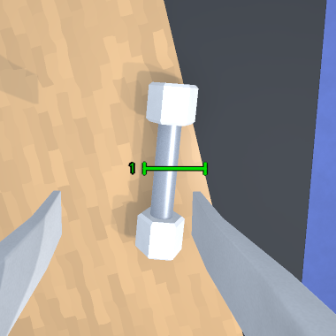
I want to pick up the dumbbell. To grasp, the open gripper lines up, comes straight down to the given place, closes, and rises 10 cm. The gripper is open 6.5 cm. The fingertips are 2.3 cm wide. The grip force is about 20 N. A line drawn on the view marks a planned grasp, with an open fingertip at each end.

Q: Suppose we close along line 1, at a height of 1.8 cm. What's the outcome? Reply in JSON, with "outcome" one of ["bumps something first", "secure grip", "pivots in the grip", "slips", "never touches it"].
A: {"outcome": "secure grip"}
